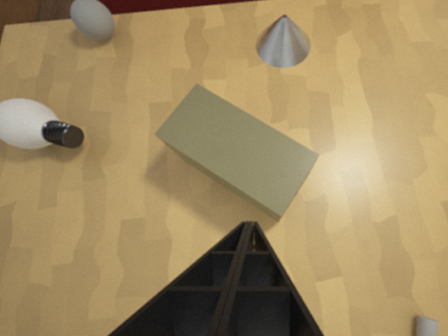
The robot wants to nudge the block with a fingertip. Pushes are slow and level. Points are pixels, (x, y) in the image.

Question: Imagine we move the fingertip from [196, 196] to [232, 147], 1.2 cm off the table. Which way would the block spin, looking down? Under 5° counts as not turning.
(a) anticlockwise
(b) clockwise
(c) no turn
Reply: b
